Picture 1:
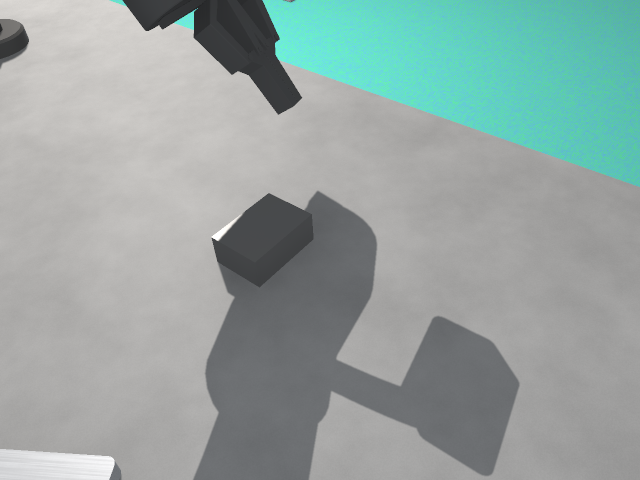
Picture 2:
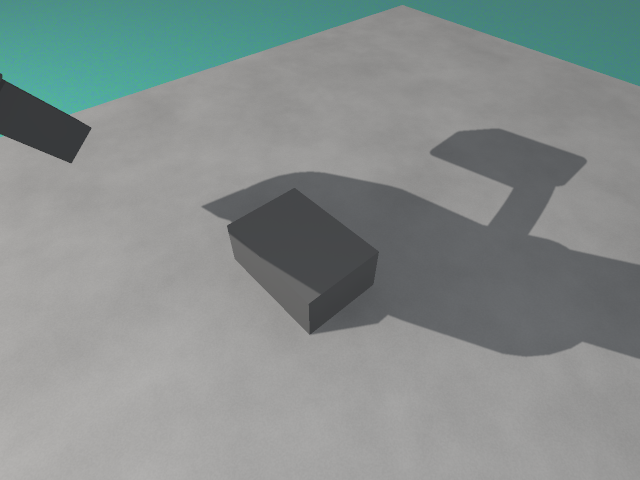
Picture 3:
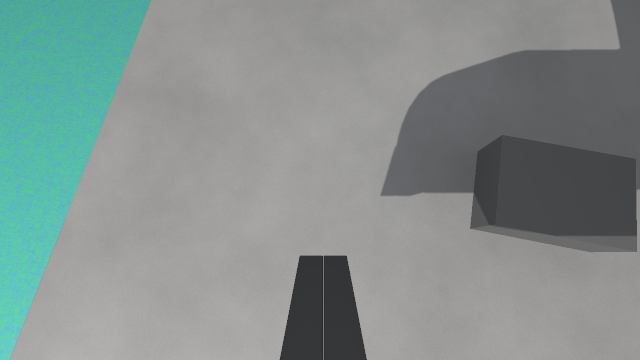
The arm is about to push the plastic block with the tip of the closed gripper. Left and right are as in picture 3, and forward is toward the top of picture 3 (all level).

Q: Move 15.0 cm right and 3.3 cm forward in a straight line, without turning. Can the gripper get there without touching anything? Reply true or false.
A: true
